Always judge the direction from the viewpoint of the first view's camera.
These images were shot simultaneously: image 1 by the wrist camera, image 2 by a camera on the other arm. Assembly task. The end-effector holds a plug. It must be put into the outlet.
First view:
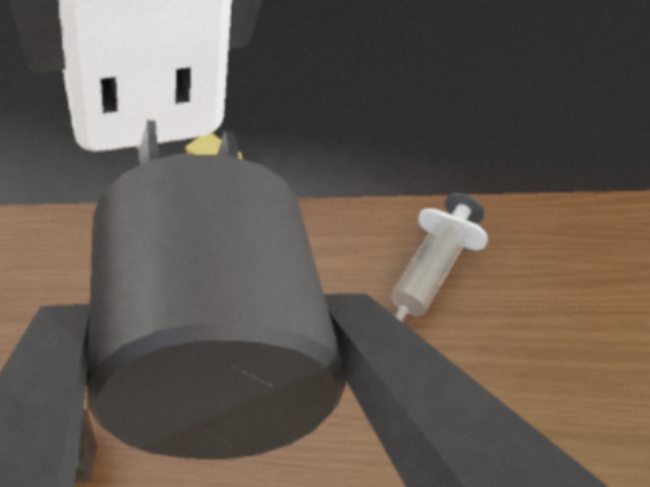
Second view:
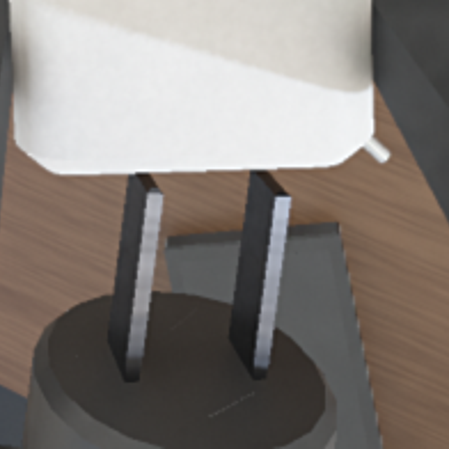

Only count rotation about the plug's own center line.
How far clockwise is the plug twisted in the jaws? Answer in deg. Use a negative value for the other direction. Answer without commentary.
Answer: +13
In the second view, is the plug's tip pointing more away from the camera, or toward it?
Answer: Toward
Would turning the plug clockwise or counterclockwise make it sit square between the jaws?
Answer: Counterclockwise
